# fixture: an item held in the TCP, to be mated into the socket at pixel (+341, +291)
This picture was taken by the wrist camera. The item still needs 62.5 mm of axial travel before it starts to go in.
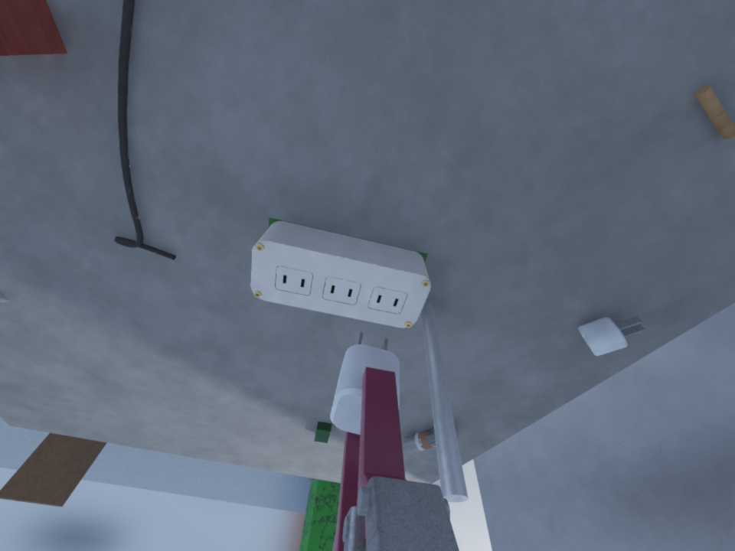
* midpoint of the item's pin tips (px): [372, 339]
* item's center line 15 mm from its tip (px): [370, 361]
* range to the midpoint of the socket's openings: 20.8 cm
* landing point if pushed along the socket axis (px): [373, 274]

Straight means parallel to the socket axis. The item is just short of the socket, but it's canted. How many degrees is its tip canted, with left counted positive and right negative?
-4.7°

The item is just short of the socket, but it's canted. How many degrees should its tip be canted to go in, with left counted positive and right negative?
+4.7°

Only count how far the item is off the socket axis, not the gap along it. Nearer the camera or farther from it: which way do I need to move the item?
Farther from it.

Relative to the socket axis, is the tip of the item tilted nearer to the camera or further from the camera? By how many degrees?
further, 2.5°
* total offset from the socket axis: 26.7 mm
